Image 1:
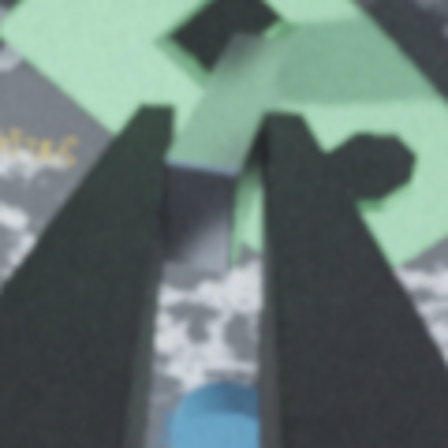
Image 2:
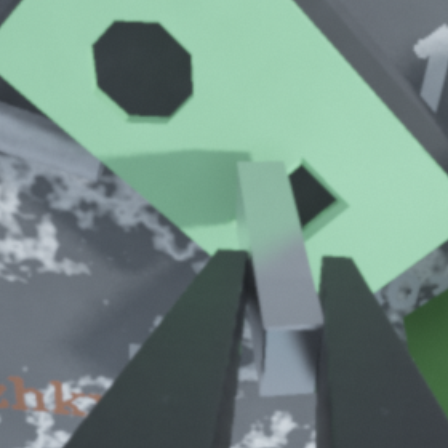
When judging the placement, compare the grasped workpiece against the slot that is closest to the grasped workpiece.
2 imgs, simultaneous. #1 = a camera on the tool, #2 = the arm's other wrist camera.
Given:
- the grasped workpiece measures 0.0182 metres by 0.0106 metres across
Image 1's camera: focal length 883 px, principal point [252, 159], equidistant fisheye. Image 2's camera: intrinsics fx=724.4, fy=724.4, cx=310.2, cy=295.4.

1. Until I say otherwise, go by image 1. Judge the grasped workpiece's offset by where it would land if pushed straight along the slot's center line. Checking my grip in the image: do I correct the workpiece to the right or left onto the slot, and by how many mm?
Left, 7.1 mm

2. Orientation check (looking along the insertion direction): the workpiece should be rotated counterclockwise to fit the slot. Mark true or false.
False

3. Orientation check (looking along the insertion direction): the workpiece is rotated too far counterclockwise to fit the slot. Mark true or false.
True

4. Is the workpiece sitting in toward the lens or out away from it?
out

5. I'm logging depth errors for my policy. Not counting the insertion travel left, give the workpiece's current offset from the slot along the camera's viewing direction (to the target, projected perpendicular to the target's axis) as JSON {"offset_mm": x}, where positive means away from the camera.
{"offset_mm": 7.3}

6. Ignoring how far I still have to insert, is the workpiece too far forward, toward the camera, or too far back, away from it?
It's too far back.

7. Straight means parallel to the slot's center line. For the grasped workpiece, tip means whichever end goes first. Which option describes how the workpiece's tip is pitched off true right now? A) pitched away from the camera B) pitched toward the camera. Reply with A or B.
A

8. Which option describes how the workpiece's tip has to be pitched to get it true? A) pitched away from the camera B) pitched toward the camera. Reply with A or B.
B

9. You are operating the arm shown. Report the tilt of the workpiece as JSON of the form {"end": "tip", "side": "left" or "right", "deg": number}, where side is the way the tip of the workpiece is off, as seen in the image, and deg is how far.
{"end": "tip", "side": "right", "deg": 9}

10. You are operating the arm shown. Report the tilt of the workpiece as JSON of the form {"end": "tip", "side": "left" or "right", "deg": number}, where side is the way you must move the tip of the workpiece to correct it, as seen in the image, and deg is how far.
{"end": "tip", "side": "left", "deg": 9}
